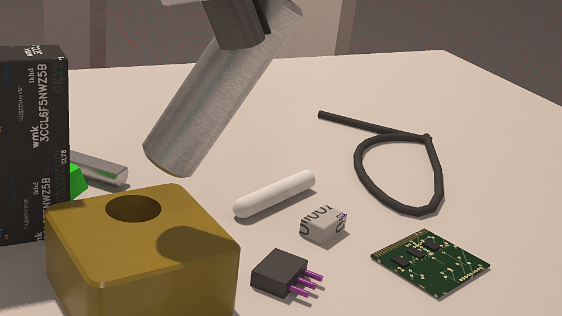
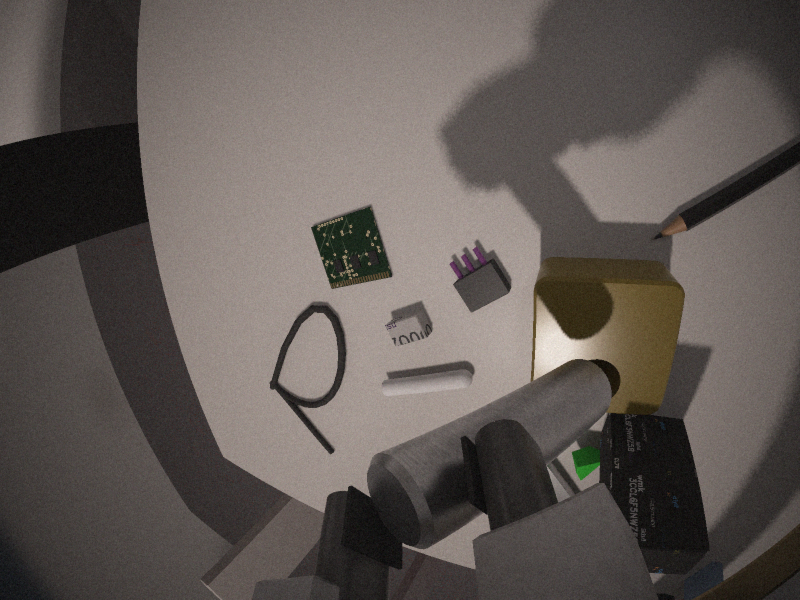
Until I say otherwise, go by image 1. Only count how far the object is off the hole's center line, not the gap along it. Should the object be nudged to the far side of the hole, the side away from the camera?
Yes
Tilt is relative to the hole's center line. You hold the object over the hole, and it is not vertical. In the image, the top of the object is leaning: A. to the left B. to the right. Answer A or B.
B
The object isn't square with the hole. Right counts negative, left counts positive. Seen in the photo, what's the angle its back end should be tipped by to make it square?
29°
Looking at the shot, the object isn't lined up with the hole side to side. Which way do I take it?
Left
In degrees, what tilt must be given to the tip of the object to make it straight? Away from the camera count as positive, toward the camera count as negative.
+3°
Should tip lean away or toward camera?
away
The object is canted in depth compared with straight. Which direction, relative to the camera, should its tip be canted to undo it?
Away from the camera
